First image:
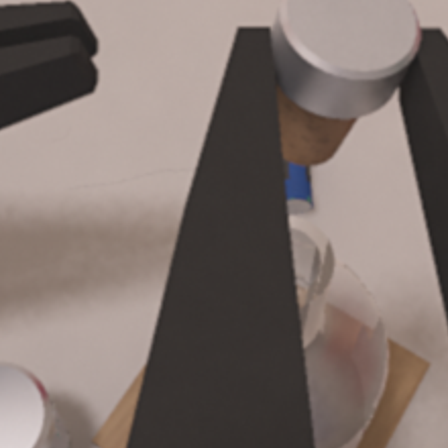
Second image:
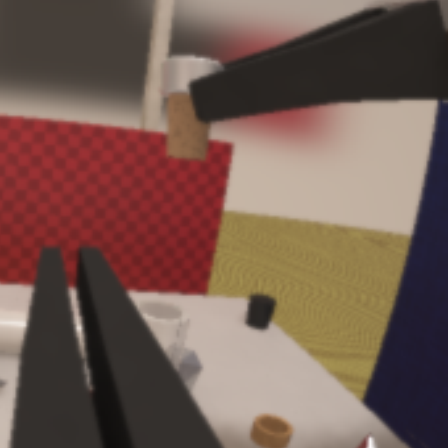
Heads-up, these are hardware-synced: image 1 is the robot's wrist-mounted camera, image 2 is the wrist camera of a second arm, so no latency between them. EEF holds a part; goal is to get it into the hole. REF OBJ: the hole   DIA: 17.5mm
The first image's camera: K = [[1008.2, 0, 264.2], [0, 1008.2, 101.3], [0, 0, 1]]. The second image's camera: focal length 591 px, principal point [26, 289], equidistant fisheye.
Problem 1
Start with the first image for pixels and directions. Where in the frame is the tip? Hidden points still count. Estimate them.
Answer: [304, 133]

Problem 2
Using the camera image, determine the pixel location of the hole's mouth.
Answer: [285, 260]

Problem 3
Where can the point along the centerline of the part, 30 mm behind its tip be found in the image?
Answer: [342, 40]

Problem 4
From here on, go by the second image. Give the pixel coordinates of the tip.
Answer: [186, 158]

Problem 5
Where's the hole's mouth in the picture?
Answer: [160, 311]

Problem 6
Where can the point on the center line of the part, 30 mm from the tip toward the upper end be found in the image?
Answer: [191, 79]

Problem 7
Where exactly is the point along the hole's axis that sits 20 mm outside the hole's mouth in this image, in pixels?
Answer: [169, 263]

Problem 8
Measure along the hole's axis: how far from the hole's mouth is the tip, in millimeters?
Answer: 61.8 mm

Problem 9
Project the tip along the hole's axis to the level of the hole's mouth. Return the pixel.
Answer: [160, 310]

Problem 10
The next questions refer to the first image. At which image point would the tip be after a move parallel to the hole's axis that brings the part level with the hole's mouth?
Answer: [286, 260]

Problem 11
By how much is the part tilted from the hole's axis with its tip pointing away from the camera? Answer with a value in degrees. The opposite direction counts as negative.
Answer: -3

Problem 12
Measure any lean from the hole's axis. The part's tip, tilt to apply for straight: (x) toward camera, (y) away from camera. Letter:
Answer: y

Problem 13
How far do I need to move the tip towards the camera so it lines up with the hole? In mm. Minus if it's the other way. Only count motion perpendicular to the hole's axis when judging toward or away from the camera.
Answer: 0.0

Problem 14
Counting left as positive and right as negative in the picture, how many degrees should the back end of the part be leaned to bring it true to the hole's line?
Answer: 8°

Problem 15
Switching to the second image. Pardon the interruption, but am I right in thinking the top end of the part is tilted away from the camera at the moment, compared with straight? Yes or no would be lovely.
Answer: Yes

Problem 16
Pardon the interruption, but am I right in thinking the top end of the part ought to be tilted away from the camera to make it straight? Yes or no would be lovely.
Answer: No

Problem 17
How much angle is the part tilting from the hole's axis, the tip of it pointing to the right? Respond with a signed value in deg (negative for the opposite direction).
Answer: 4

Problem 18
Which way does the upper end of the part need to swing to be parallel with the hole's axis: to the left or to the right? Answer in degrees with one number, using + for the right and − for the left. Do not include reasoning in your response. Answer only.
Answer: 4
